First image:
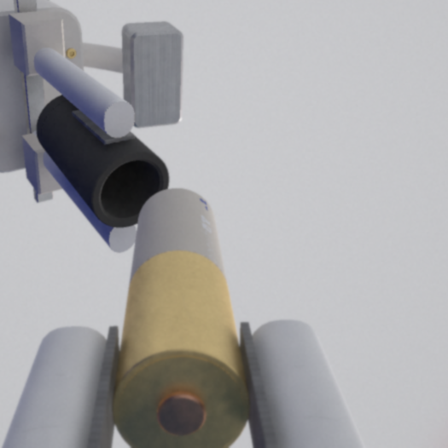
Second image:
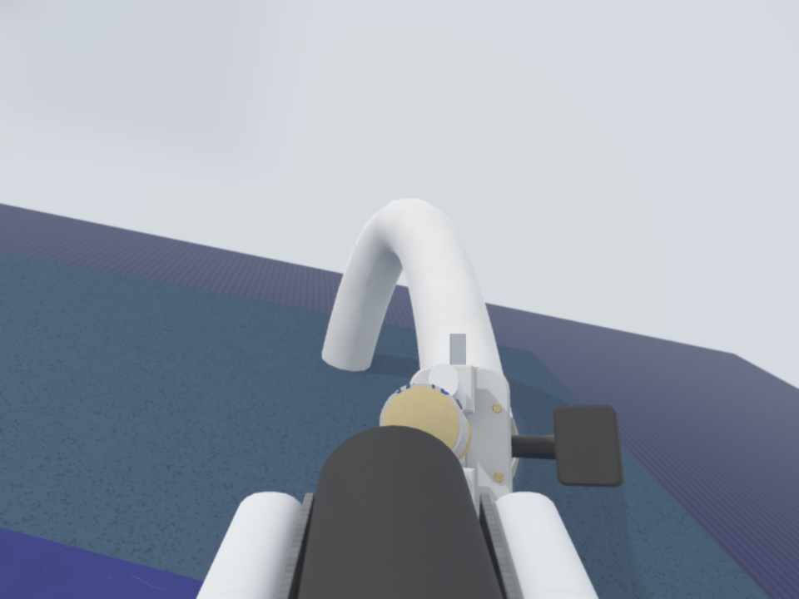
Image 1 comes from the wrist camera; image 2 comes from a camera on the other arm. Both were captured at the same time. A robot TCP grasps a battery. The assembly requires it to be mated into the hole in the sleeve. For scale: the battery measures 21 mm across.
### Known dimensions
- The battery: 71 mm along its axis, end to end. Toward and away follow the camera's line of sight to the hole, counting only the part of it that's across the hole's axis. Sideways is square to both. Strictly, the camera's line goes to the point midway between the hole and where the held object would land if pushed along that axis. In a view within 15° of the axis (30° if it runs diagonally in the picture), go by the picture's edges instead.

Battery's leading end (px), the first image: (176, 223)
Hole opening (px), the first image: (132, 191)
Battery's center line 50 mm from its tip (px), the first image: (179, 332)
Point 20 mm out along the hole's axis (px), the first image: (162, 222)
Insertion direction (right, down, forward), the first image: [-0.52, -0.40, 0.76]
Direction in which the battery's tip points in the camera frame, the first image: [-0.03, -0.25, 0.97]
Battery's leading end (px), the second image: (420, 424)
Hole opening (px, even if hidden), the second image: (392, 493)
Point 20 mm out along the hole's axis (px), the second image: (388, 440)
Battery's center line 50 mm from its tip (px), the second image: (438, 432)
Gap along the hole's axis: 32.5 mm
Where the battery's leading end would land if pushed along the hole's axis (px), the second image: (435, 504)
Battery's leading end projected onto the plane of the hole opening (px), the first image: (125, 170)
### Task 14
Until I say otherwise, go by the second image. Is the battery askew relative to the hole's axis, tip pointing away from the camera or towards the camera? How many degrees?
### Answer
Towards, 31°
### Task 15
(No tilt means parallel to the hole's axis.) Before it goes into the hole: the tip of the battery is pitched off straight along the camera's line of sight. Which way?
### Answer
Toward the lens
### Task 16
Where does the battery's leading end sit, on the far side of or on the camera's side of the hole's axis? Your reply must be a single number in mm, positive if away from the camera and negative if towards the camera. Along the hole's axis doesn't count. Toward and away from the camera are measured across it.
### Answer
3.6
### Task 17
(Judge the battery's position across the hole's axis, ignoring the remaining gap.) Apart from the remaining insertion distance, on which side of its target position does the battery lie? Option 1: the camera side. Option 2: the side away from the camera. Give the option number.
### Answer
2
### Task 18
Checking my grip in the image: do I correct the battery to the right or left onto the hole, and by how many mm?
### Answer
Left, 7.9 mm
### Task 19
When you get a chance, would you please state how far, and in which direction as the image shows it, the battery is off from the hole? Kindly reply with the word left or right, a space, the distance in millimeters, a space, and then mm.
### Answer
right 7.9 mm
